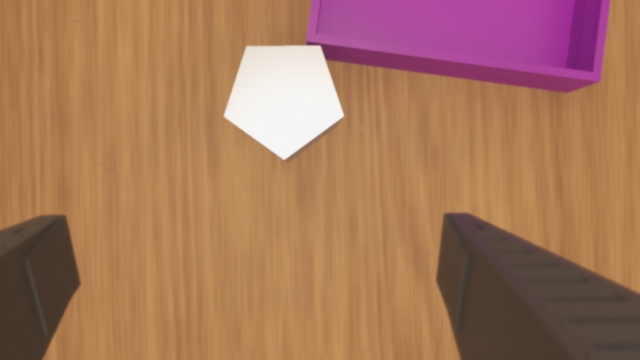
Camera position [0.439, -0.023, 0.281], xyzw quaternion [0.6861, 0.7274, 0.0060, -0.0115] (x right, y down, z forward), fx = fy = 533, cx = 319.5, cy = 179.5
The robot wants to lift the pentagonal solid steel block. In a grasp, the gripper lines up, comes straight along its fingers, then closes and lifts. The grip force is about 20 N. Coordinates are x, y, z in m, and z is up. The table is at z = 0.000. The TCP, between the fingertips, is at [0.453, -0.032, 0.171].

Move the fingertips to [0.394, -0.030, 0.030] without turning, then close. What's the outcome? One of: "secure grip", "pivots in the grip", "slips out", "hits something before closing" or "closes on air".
secure grip

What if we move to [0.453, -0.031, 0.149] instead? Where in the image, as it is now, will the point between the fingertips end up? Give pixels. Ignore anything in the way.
[272, 238]

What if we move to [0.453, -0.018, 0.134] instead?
[321, 235]

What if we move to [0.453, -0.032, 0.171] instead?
[258, 248]

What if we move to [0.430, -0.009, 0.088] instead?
[346, 158]
